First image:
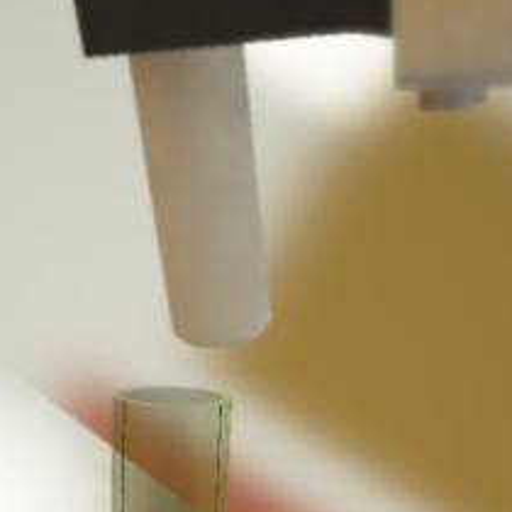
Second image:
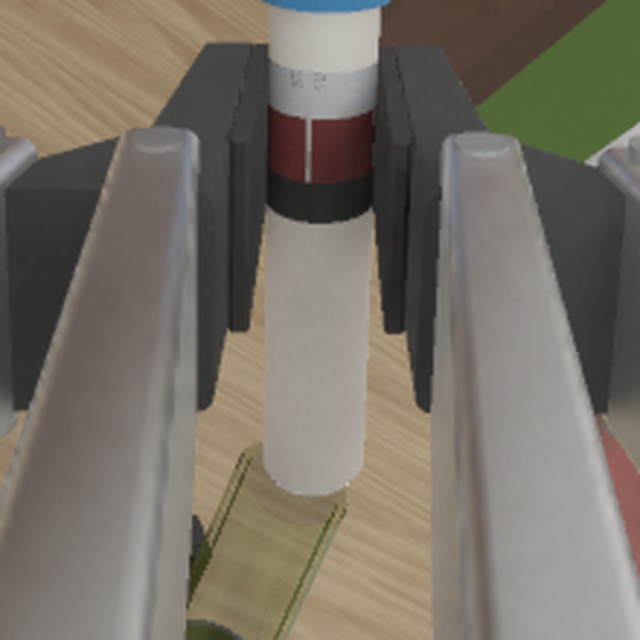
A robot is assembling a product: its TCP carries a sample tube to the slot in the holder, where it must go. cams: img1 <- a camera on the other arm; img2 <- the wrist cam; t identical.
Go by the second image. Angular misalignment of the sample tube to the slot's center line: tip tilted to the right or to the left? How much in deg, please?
20° right
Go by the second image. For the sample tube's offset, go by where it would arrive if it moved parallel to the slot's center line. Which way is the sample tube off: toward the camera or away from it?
Toward the camera, 7.2 mm.
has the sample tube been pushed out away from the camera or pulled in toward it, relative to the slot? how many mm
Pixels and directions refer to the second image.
pulled in toward the camera, 7.2 mm
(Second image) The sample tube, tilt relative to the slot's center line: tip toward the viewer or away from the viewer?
away
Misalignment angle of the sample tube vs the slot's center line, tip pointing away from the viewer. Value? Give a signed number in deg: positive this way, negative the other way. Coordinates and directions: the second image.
5
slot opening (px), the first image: x=172, y=395
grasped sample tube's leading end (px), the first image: x=221, y=328
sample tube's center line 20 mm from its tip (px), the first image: x=201, y=174
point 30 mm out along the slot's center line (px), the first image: x=179, y=169
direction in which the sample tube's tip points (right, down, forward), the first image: [0.14, 0.84, 0.52]
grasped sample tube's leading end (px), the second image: x=313, y=463
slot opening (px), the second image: x=291, y=485
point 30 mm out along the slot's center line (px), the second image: x=372, y=303
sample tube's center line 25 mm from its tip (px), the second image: x=317, y=288
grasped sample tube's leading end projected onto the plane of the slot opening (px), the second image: x=285, y=524
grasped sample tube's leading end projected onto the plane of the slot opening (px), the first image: x=218, y=402
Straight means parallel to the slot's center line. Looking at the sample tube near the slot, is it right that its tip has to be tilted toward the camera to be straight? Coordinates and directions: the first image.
Yes
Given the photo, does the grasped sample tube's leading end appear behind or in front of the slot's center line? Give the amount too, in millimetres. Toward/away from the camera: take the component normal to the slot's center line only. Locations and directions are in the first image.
3.8 mm in front
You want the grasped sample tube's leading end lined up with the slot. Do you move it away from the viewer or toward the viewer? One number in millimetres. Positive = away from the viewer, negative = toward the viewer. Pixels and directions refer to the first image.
3.8
